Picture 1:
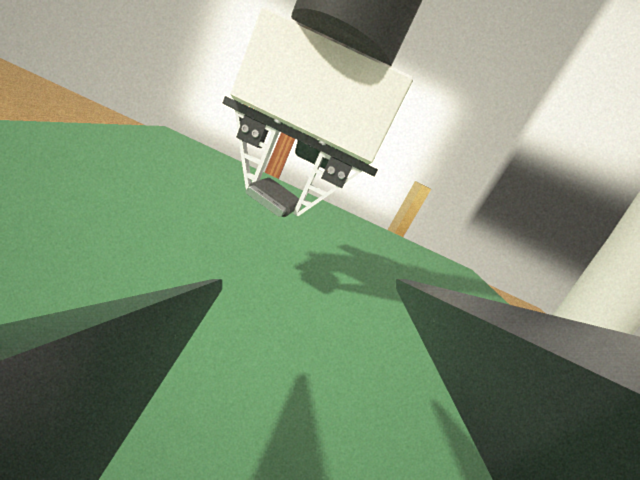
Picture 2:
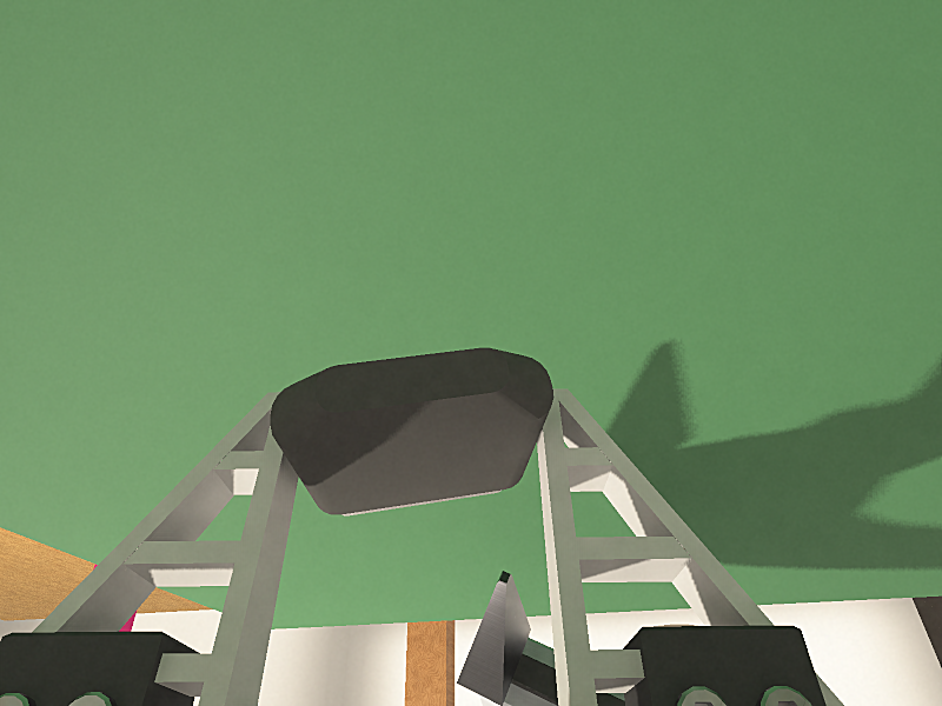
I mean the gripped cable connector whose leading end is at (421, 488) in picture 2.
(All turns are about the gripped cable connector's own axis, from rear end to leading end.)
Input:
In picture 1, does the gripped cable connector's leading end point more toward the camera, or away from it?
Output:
toward
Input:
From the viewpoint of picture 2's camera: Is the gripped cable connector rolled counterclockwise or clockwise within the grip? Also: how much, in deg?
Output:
counterclockwise, 9 degrees
